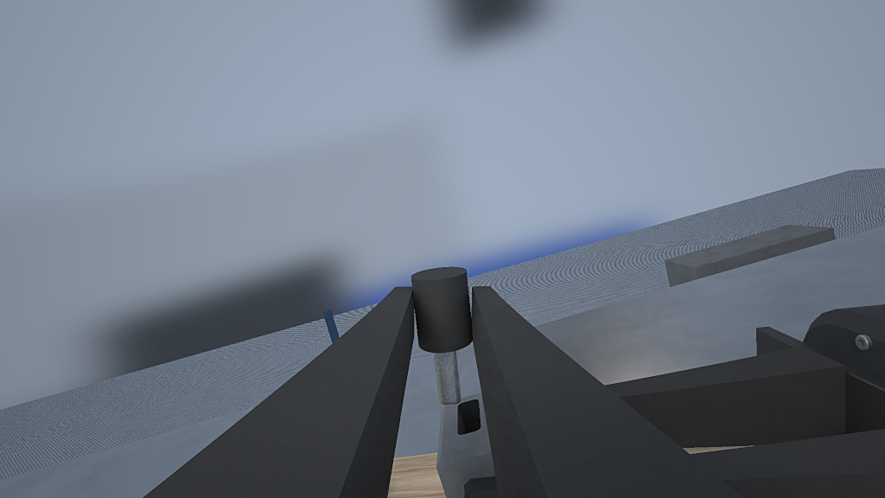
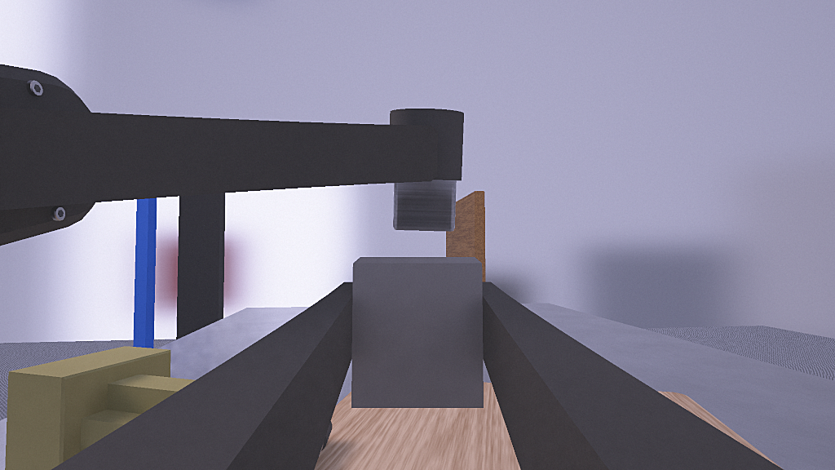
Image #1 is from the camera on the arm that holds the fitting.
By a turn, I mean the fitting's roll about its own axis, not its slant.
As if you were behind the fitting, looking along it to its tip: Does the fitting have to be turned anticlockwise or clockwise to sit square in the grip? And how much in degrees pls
anticlockwise, 3°
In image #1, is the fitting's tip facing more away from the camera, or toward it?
away
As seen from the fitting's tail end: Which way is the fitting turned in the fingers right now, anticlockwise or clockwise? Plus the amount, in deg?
clockwise, 3°
